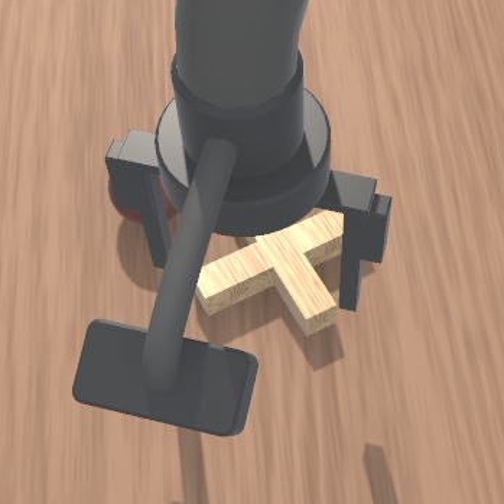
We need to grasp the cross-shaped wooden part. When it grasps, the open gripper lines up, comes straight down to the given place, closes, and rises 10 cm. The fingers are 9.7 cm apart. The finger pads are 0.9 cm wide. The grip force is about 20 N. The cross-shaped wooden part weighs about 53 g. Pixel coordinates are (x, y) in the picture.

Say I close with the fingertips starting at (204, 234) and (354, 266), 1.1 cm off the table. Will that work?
Yes.
